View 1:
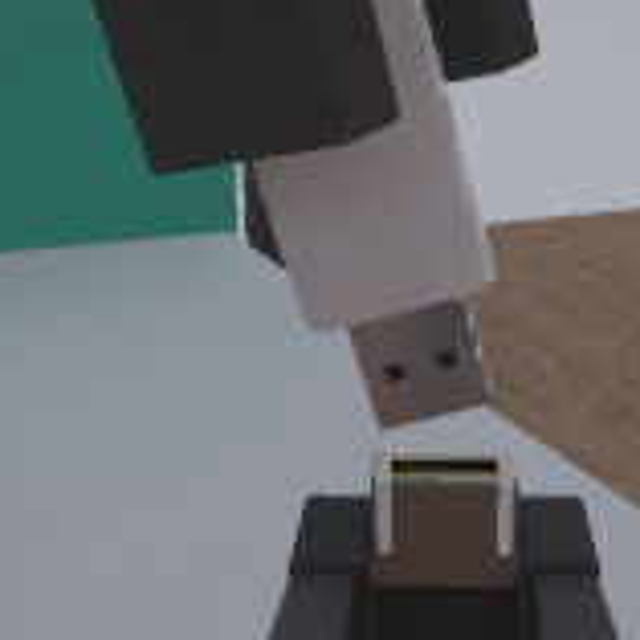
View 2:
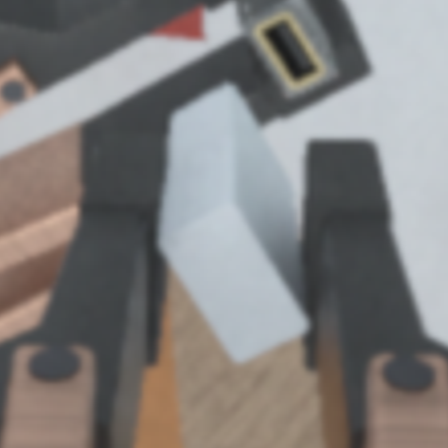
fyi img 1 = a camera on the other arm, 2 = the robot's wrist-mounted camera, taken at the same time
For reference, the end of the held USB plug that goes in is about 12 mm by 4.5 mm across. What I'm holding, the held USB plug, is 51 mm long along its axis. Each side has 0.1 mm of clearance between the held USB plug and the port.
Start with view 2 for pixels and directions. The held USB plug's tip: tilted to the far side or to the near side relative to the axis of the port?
far side
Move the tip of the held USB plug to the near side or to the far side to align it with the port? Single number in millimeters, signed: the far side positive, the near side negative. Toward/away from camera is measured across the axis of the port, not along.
-2.6
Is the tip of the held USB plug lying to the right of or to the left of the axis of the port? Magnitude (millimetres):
left, 11.0 mm
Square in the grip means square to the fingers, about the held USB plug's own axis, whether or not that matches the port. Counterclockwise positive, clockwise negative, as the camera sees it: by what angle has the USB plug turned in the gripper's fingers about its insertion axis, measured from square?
31°
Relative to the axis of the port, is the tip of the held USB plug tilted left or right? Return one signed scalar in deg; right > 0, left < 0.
3
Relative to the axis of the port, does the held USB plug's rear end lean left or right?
left
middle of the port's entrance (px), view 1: (444, 467)
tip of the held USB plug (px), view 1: (436, 410)
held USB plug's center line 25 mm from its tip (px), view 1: (365, 172)
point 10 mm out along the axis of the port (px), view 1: (445, 385)
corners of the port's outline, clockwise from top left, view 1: (392, 458), (497, 459), (499, 475), (390, 475)
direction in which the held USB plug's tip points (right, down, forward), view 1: [0.27, 0.90, 0.34]
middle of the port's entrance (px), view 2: (290, 51)
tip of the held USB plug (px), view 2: (233, 121)
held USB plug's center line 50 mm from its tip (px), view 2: (234, 281)
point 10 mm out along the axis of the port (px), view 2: (300, 86)
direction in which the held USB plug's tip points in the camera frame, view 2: [0.01, -0.33, 0.95]
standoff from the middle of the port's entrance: 11.3 mm
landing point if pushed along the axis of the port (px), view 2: (225, 80)
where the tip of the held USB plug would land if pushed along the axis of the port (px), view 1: (436, 510)
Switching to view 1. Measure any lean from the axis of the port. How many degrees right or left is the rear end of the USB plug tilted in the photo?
16° left.
